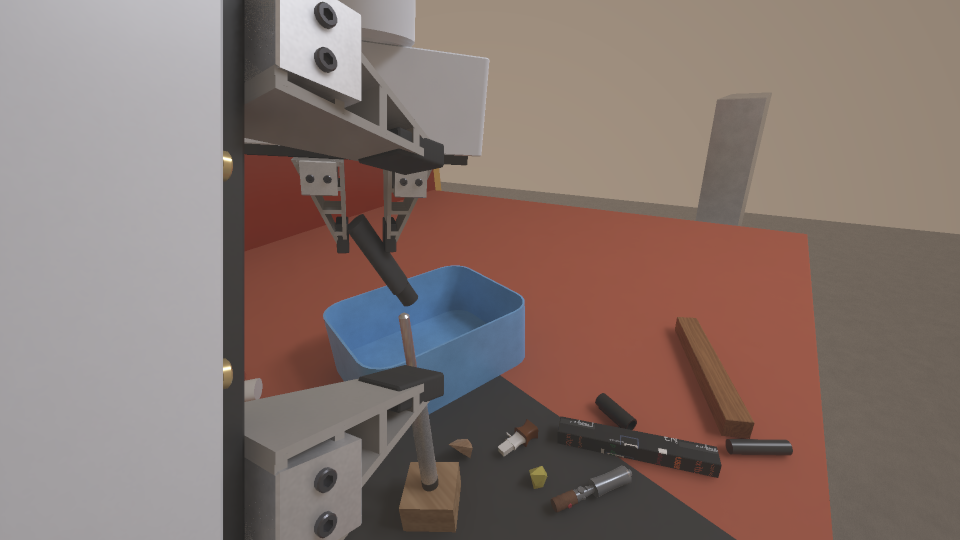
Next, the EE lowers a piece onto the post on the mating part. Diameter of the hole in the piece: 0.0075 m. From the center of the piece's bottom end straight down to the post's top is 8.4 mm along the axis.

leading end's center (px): (410, 300)
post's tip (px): (403, 314)
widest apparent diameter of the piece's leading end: 18 px
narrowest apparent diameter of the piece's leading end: 8 px
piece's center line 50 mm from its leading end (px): (367, 238)
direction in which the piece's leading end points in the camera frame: [0.42, 0.76, 0.49]
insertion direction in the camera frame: [0.06, 0.91, 0.41]
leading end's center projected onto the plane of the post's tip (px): (412, 312)
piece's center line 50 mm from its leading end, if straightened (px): (400, 226)
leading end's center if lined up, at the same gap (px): (401, 302)

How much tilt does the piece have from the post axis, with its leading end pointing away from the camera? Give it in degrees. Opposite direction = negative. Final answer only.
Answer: 2

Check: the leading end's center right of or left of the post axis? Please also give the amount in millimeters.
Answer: right, 5.9 mm

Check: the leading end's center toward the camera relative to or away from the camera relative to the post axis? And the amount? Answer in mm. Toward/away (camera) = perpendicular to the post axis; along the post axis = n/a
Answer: away, 0.9 mm

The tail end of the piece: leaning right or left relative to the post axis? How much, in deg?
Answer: left, 23°

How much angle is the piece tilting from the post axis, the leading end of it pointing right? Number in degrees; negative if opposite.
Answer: 23
